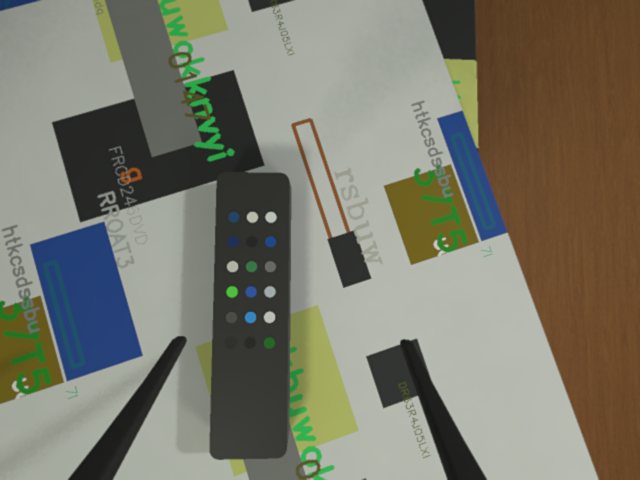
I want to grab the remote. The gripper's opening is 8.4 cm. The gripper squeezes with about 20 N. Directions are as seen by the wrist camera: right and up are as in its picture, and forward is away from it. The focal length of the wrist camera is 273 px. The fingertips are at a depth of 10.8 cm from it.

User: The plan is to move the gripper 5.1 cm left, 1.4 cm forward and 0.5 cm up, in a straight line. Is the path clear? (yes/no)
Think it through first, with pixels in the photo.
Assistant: Path of the gripper's tip: (294, 340) to (183, 318)
Height above the table: 8.6 cm to 7.1 cm
Nothing is in the way.
Answer: yes
